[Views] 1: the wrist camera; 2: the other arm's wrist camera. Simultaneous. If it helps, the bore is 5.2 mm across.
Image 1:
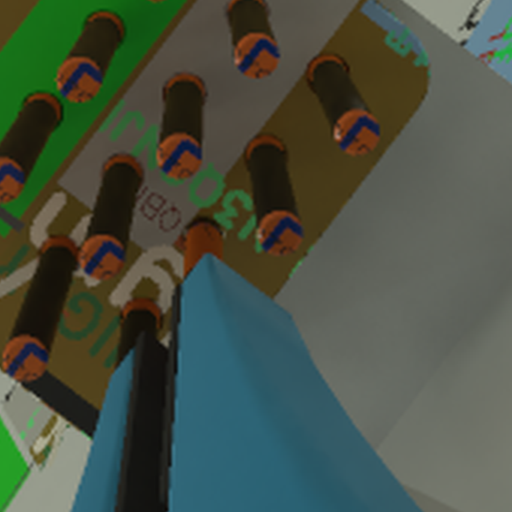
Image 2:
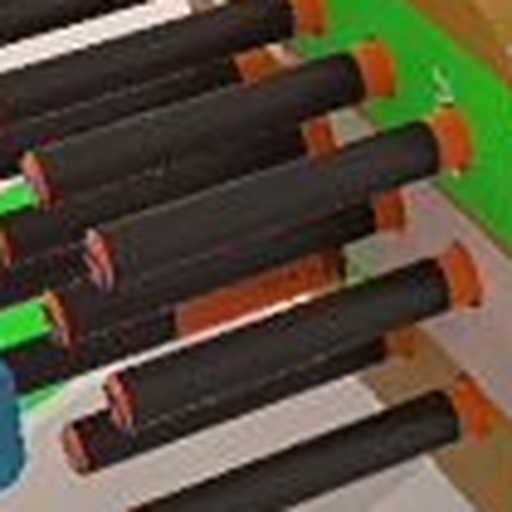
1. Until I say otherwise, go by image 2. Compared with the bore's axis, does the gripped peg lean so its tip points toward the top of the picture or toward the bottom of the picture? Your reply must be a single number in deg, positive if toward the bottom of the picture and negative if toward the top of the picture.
-0.1
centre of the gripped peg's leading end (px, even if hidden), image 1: (203, 239)
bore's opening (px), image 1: (203, 237)
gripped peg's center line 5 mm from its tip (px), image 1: (203, 252)
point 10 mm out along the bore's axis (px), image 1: (203, 262)
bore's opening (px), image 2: (333, 256)
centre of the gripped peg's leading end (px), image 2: (323, 259)
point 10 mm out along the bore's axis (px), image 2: (239, 289)
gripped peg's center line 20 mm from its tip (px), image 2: (133, 328)
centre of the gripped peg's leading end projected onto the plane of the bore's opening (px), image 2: (333, 256)
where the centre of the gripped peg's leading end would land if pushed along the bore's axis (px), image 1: (203, 237)
